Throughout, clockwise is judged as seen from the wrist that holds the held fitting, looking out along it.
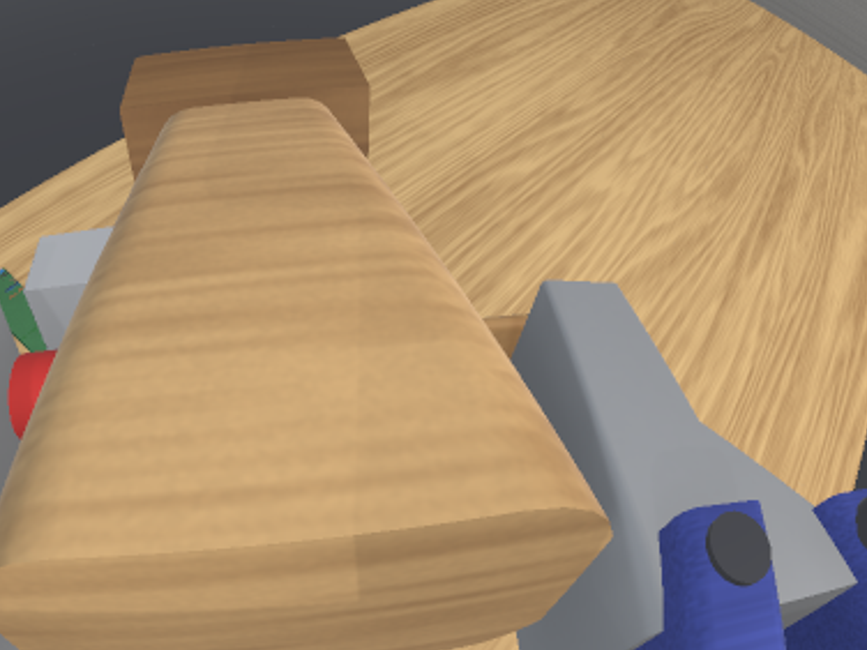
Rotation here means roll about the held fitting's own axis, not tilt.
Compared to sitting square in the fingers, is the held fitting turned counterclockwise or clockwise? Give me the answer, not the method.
counterclockwise
